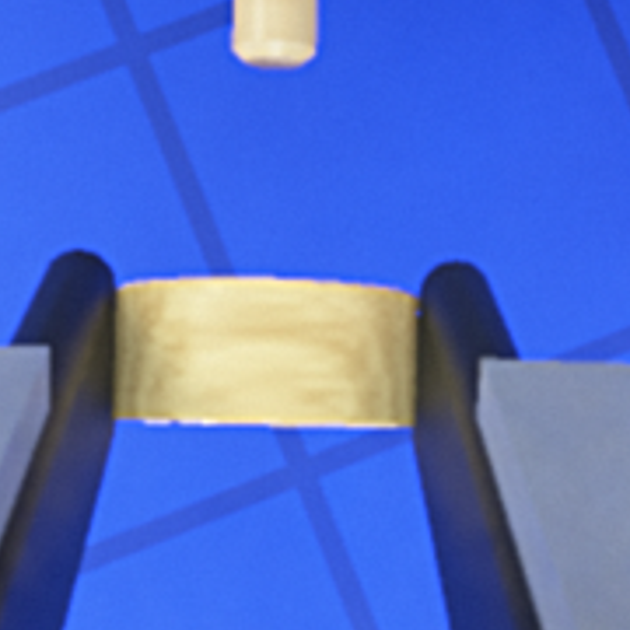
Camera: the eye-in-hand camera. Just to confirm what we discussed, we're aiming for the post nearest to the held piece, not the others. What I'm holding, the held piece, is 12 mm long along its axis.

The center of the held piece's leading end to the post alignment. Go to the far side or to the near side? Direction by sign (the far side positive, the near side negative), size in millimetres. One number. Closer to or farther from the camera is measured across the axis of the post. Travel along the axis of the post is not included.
-1.5
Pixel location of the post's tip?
(274, 62)
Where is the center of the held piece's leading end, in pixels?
(267, 293)
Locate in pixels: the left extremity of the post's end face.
(244, 61)
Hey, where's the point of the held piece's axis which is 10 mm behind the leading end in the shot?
(264, 403)
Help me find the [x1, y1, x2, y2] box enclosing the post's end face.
[245, 55, 303, 68]
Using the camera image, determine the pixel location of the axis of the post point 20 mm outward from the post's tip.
(267, 280)
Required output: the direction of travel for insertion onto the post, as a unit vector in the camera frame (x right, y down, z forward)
[0.03, -1.00, 0.08]
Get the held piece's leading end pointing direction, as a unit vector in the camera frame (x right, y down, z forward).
[0.02, -1.00, 0.08]
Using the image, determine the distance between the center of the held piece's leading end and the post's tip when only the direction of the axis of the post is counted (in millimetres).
21.0 mm
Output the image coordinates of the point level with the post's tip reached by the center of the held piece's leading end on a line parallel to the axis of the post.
(274, 65)
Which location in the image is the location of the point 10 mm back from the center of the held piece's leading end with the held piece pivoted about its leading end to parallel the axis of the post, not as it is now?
(264, 403)
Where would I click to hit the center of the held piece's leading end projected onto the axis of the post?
(267, 291)
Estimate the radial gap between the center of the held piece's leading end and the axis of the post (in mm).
1.5 mm
